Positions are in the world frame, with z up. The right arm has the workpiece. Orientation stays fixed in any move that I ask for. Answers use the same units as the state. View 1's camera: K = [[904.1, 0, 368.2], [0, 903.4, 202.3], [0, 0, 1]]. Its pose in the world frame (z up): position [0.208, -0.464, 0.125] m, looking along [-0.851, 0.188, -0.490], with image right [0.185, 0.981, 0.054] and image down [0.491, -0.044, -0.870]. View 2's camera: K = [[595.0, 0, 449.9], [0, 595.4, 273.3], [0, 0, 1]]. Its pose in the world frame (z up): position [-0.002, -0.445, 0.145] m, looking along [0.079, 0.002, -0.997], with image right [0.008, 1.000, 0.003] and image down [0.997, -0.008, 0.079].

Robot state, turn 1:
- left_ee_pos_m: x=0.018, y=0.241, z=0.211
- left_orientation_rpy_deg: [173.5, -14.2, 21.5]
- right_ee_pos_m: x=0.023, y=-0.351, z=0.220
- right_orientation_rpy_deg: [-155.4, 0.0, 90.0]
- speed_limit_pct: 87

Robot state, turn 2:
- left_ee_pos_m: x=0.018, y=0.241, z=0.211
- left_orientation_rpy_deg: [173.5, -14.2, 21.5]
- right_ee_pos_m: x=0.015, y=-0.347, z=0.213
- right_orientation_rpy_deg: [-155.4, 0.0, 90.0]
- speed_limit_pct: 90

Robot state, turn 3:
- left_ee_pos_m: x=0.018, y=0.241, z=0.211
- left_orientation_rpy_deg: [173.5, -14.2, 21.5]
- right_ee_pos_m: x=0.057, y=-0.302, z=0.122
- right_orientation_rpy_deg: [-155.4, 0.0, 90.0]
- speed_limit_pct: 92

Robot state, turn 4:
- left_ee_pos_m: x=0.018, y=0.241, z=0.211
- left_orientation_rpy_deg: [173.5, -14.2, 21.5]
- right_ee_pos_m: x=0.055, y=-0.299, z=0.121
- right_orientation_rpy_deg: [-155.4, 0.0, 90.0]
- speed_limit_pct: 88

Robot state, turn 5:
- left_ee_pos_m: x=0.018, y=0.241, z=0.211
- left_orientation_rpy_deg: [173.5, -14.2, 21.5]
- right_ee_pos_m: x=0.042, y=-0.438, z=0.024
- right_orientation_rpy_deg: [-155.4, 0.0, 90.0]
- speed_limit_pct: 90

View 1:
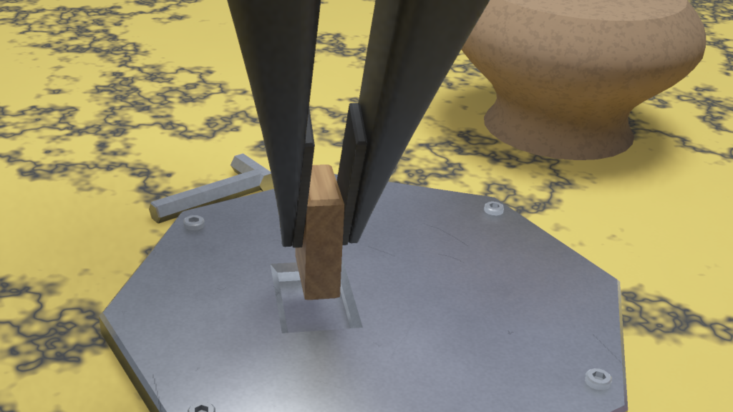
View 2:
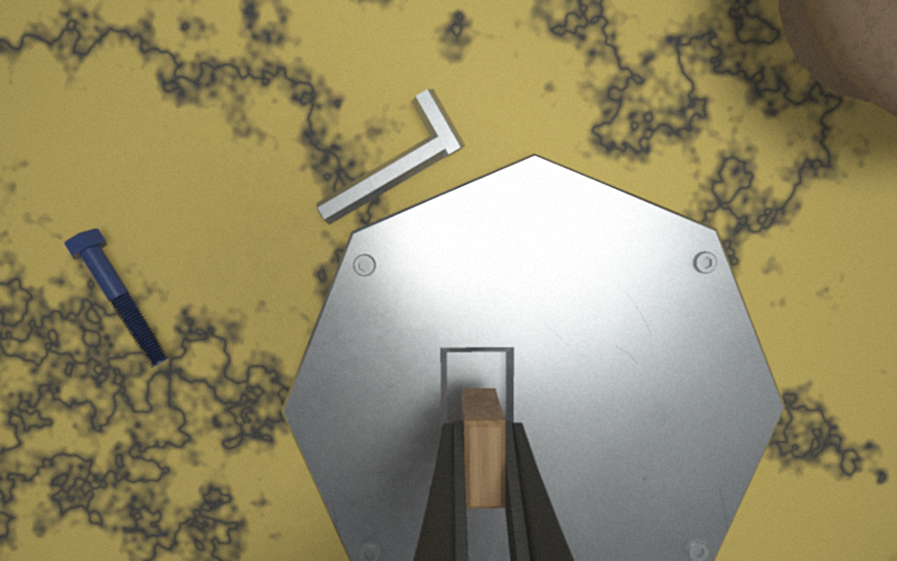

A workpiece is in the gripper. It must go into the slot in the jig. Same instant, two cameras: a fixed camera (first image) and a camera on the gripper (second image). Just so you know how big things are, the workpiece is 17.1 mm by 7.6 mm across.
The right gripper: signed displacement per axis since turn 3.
x=-0.015, y=-0.136, z=-0.098
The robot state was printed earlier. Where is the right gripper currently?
x=0.042, y=-0.438, z=0.024
